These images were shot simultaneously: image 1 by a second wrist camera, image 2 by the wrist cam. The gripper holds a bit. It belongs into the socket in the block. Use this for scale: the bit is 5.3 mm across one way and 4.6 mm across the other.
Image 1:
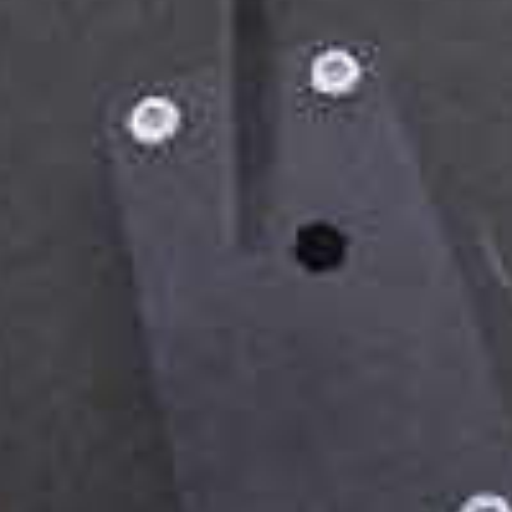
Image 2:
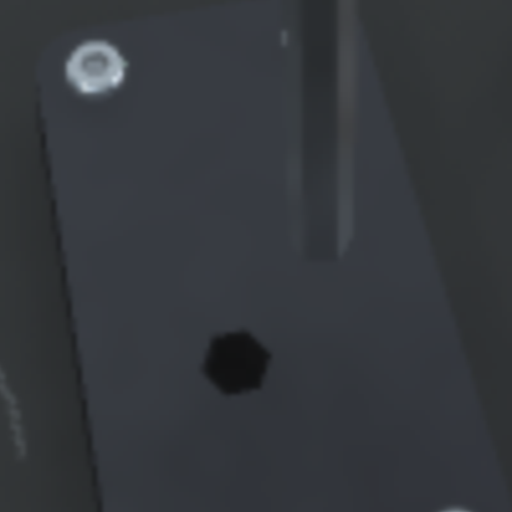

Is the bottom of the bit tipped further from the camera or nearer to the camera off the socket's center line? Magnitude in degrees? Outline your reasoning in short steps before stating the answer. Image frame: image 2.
Bottom at (320, 237)
30 mm back along its center line: (319, 17)
If it were straight, that would be at (346, 12)
The difference has a component of 6.8 px nearer to the camera
At about 11.54 px/mm, that's 6.8 / 11.54 = 0.6 mm
Its top leans asin(0.6 / 30) = 1° that way, so its bottom points further from the camera
Answer: 1° further
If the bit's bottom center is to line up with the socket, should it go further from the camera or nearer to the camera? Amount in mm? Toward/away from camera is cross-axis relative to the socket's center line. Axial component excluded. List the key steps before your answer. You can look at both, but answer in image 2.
Image 2: bottom at (320, 237), socket at (236, 362)
Image 1: bottom at (250, 231), socket at (319, 247)
Let g be the gap along the axis, d the offset away from image 2's camera, and s the offset to the right in image 2
s ≈ 6.0 mm
In image 2 it looks 9.7 mm out along the axis: 0.46 g + 0.89 d - 0.03 s = 9.7
In image 1 it looks 1.9 mm out along the axis: 0.47 g - 0.88 d + 0.1 s = 1.9
Solving: g = 12.0 mm, d = 4.9 mm
Answer: 4.9 mm nearer
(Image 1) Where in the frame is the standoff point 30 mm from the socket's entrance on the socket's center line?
(306, 82)
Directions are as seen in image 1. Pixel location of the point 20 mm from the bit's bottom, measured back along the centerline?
(249, 113)
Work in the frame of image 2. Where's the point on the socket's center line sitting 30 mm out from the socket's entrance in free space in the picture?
(250, 159)
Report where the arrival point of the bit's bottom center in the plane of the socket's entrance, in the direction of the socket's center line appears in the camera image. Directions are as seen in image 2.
(312, 312)
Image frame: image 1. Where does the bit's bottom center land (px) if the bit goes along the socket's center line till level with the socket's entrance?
(258, 291)
